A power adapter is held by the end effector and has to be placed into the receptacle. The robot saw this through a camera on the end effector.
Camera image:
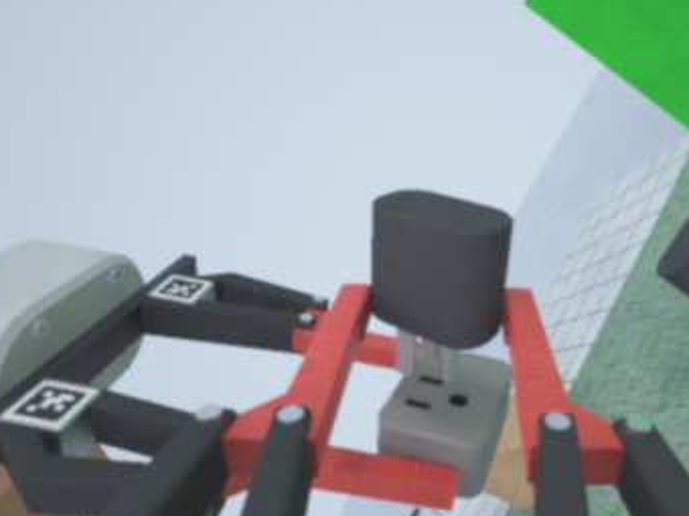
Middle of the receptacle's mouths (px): x=440, y=395
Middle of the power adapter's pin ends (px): x=431, y=370
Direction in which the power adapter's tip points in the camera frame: [-0.07, 0.90, 0.43]
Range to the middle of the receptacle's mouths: 17.9 cm
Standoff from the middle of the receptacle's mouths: 8.4 mm
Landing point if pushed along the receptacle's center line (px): x=430, y=393
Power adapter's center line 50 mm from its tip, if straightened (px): x=441, y=214
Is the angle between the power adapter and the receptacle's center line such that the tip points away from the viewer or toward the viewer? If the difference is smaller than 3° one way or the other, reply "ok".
ok
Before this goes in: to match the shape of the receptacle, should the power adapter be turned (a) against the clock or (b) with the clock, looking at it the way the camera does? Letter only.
a
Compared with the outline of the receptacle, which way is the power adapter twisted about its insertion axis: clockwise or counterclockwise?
It's twisted clockwise.
